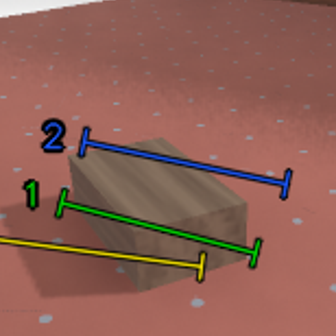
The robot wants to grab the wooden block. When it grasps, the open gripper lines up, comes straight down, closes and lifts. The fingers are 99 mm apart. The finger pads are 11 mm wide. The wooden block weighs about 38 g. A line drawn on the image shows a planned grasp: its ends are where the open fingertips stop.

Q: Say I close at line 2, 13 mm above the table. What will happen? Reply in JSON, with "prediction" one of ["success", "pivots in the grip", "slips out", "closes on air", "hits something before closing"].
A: {"prediction": "slips out"}
